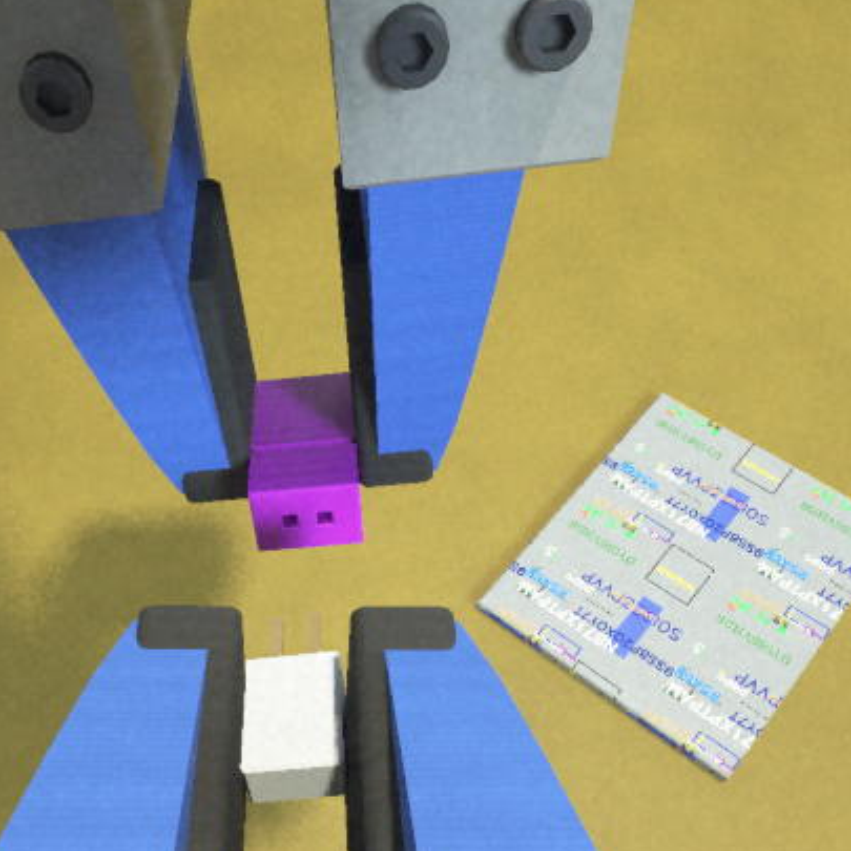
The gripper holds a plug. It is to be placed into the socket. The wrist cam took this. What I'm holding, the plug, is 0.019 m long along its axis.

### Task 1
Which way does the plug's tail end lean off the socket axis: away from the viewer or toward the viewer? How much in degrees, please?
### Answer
0°
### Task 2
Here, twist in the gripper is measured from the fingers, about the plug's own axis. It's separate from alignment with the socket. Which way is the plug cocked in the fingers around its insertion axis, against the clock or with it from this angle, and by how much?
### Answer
Against the clock, 8°
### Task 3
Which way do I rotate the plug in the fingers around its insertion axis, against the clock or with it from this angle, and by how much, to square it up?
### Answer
With the clock, 8°
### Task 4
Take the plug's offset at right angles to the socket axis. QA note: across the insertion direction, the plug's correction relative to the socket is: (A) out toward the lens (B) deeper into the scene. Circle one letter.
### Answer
A
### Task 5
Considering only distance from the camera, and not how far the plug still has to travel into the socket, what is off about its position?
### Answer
It is too far from the camera
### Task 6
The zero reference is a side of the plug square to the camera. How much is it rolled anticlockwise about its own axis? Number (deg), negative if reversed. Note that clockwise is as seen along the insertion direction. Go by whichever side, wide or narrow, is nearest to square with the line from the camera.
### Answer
8
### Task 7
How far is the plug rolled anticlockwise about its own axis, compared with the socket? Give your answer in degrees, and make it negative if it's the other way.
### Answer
2
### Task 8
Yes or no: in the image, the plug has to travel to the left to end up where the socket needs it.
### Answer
No
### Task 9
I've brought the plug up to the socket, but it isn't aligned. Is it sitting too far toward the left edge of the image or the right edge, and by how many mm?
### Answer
The left edge, 1.1 mm
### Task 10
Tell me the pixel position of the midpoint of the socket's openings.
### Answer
(307, 520)
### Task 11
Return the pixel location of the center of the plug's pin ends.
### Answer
(296, 619)
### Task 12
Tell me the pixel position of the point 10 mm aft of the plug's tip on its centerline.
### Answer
(296, 700)
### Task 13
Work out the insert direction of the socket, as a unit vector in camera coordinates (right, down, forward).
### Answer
[0.00, -0.67, 0.74]
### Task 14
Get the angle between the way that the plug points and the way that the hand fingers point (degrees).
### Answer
0
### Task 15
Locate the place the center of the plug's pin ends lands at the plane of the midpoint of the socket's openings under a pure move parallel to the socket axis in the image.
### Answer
(296, 540)
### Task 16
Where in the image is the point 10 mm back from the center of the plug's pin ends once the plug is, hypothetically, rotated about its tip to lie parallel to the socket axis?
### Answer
(296, 700)
